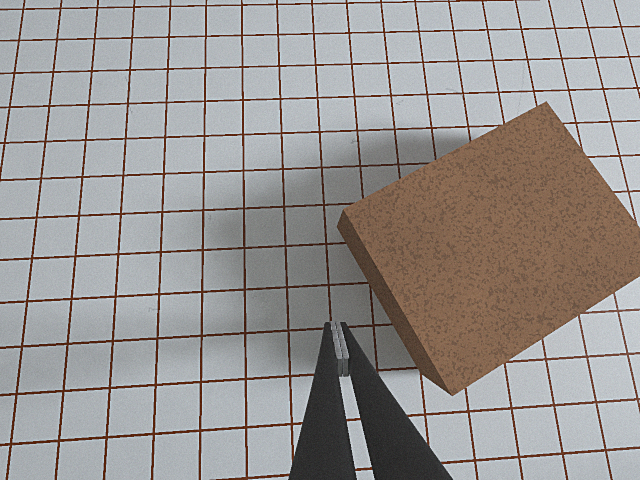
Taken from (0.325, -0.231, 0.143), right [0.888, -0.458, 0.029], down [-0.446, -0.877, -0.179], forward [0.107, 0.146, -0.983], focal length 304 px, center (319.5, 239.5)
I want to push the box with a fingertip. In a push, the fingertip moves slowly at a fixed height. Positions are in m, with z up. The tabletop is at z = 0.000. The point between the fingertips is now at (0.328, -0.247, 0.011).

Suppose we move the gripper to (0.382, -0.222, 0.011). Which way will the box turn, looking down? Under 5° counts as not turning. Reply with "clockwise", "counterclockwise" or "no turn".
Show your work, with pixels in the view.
The push goes from (334, 328) to (414, 219).
In the view, it goes mostly up.
The center of mass is at (481, 241). Projected to the push's height, it's at (476, 243).
The push's line passes left of the center of mass.
Pushing up, left of the center of mass, turns it clockwise.
Answer: clockwise
